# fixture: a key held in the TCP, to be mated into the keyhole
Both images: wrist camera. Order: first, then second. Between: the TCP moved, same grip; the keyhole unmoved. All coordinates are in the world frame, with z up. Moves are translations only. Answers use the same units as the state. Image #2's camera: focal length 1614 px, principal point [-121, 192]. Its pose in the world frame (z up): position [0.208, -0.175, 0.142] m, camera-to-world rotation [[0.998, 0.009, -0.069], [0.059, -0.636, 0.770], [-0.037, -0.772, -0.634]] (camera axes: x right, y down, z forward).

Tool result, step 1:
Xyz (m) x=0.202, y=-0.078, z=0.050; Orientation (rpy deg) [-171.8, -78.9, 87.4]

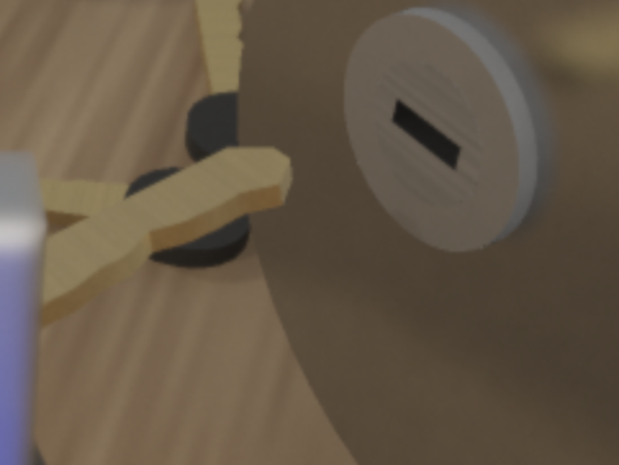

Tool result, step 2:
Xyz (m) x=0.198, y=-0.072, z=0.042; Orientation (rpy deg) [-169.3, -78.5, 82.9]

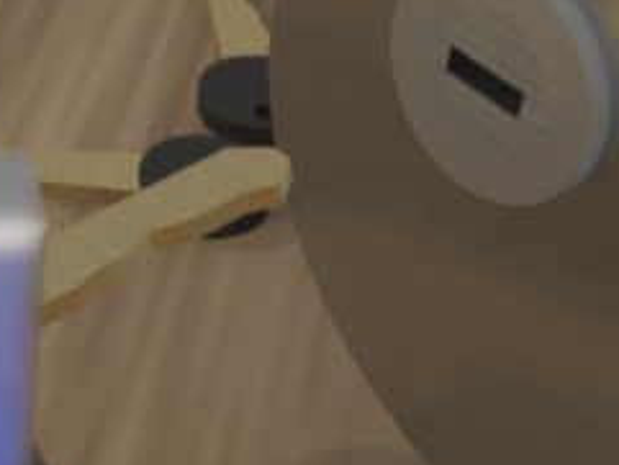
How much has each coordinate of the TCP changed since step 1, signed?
x=-0.004, y=0.006, z=-0.008

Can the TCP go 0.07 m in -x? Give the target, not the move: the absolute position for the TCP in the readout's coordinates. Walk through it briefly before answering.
Now at x=0.198, y=-0.072, z=0.042
Move by x=-0.070, y=0.000, z=0.000
x: 0.198 - 0.070 = 0.128
y: -0.072 + 0.000 = -0.072
z: 0.042 + 0.000 = 0.042
Answer: x=0.128, y=-0.072, z=0.042
